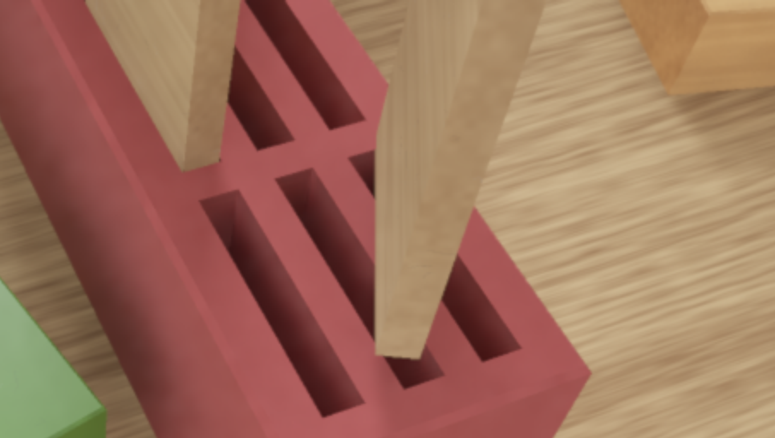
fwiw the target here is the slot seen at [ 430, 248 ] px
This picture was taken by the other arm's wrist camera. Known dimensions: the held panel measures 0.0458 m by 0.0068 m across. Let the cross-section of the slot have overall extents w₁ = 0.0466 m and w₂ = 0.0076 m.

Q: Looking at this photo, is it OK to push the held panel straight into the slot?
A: Not yet. Roll the held panel 28° counterclockwise, as seen from its top. Move the held panel 6 mm right and 5 mm to the far side. Then guide it straight in.

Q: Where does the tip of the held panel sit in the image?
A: (396,242)

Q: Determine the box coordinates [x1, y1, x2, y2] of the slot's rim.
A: [347, 146, 522, 362]

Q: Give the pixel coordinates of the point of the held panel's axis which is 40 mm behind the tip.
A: (450,54)

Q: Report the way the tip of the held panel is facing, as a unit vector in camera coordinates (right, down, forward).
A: [-0.05, 0.54, 0.84]

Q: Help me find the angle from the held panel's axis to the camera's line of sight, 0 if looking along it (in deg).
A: 41°

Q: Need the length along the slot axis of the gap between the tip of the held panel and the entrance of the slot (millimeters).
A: 5 mm

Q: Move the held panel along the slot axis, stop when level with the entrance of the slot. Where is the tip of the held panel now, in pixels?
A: (389,261)
